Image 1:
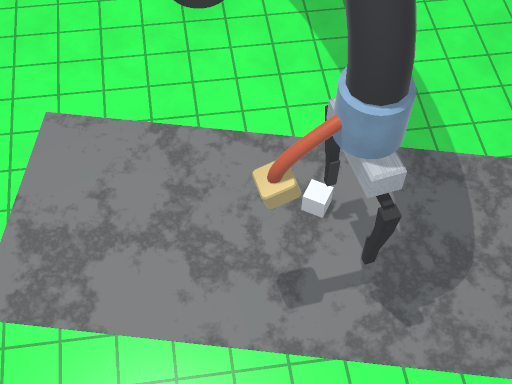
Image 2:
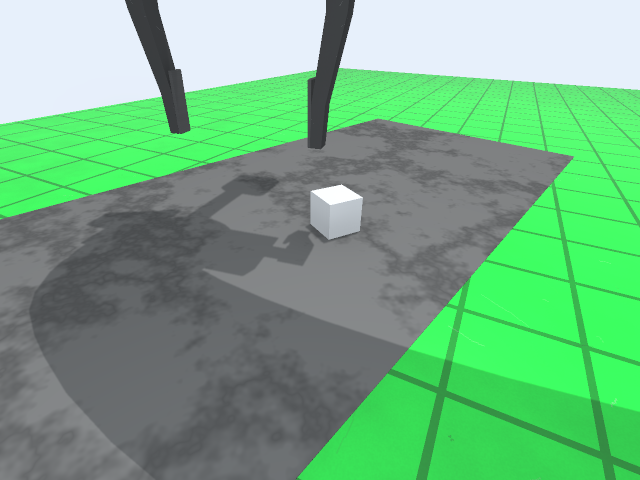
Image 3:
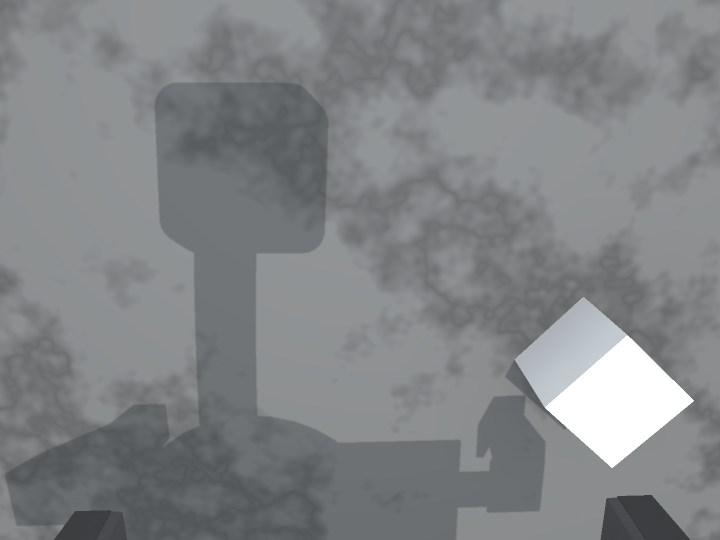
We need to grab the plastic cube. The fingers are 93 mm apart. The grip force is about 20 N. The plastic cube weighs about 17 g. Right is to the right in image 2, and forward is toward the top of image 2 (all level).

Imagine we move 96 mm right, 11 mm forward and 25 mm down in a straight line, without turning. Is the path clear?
Yes
